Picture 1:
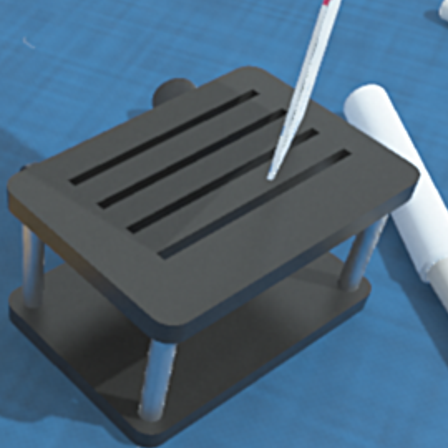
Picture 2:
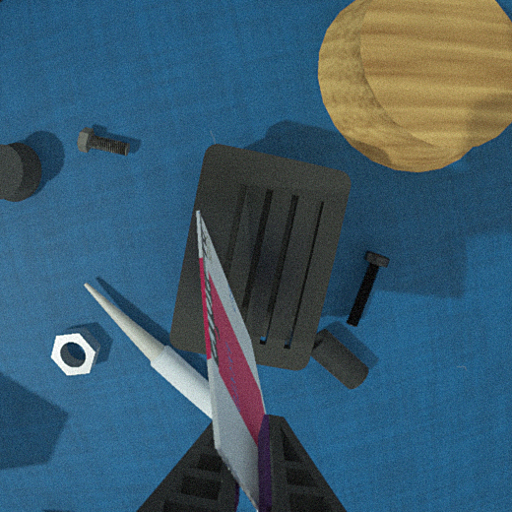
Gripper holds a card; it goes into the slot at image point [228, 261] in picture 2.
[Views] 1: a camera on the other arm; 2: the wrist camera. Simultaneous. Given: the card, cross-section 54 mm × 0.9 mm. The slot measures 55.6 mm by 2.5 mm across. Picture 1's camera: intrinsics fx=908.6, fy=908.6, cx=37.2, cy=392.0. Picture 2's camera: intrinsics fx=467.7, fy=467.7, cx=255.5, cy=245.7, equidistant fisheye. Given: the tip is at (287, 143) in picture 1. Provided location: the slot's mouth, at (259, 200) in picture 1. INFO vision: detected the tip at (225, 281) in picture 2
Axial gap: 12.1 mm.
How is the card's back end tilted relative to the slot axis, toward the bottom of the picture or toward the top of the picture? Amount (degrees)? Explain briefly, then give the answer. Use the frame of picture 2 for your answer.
Tip at (225, 281)
50 mm back along its center line: (243, 391)
If it were straight, that would be at (221, 328)
The difference has a component of 69.2 px toward the bottom of the picture
At about 3.95 px/mm, that's 69.2 / 3.95 = 17.5 mm
Its back end leans asin(17.5 / 50) = 20° that way, so its tip points toward the top of the picture
Answer: down, 20 deg

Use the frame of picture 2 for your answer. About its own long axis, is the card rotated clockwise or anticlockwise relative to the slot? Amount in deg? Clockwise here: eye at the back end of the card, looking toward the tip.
anticlockwise, 30 deg

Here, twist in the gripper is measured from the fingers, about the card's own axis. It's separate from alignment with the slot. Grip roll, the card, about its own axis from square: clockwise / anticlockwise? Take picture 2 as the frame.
anticlockwise

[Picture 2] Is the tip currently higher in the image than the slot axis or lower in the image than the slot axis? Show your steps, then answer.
Tip at (225, 281), slot at (228, 261)
Gap along the axis ≈ 12.1 mm
Pushed straight in, it lands at (226, 274)
Its miss has a component of 12.1 px toward the bottom of the picture
Scale that way ≈ 2.79 px/mm
Offset = 12.1 / 2.79 = 4.3 mm
Answer: lower

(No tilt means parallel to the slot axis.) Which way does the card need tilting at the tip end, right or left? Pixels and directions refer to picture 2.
Right

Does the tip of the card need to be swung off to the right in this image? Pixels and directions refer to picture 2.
Yes.
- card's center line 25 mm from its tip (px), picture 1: (330, 10)
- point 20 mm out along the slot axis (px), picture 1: (281, 118)
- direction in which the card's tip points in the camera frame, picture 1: [-0.17, 0.83, 0.53]
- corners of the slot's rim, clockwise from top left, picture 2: (240, 183), (247, 185), (216, 336), (210, 334)
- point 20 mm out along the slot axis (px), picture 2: (227, 272)
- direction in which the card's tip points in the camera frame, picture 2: [-0.14, -0.47, 0.87]
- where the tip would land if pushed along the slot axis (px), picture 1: (273, 192)

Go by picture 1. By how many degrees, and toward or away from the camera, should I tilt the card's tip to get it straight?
21 degrees, away from the camera.

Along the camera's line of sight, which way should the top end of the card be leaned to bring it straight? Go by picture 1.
Toward the camera

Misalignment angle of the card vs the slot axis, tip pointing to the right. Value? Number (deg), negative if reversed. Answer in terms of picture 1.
-2

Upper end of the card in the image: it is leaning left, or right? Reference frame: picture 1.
right
